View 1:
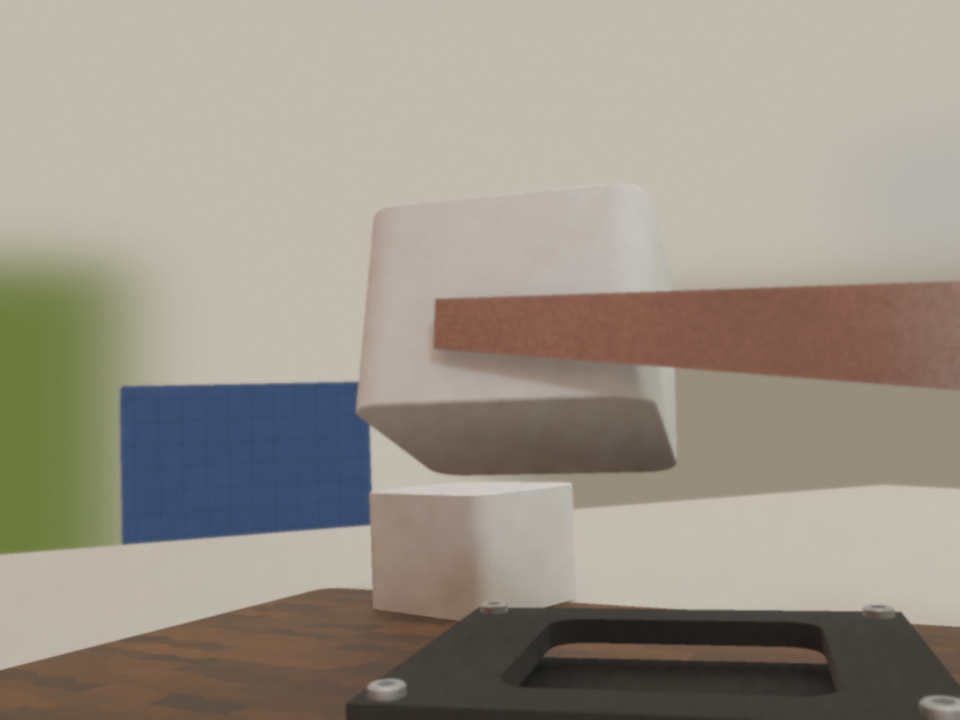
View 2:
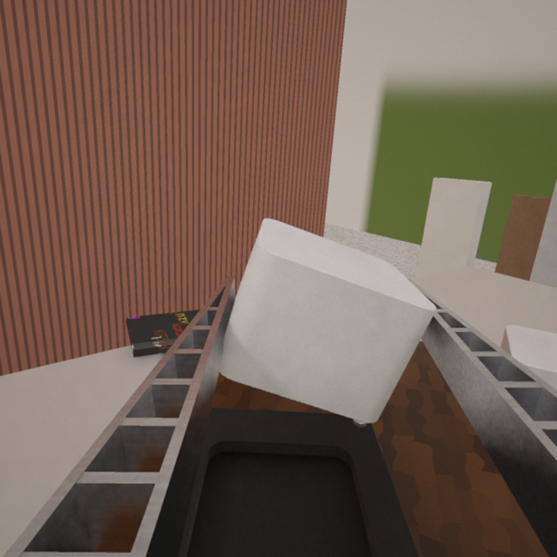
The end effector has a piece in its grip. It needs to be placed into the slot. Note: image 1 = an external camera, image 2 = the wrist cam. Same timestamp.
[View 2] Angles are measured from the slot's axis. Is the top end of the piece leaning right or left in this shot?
Right.
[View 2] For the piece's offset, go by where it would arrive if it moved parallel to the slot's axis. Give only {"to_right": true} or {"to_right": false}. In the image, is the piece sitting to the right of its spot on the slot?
{"to_right": true}
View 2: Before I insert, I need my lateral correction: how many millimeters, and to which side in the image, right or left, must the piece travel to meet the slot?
0.6 mm, left
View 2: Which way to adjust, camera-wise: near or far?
Near.
